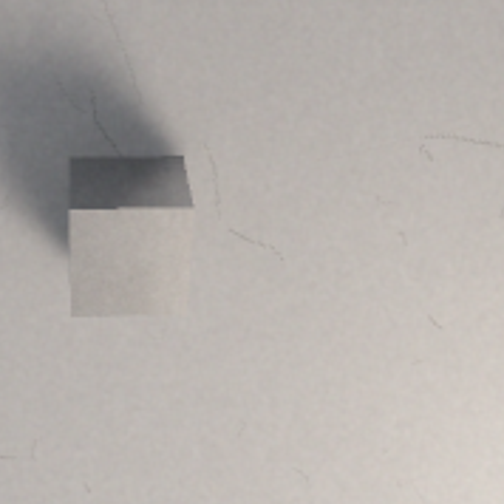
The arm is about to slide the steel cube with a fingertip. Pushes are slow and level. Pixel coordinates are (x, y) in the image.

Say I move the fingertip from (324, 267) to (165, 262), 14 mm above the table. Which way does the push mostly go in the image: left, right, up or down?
left

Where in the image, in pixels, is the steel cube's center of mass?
(127, 236)

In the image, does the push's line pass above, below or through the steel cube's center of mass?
Below it

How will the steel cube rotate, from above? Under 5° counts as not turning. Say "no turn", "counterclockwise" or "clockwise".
clockwise
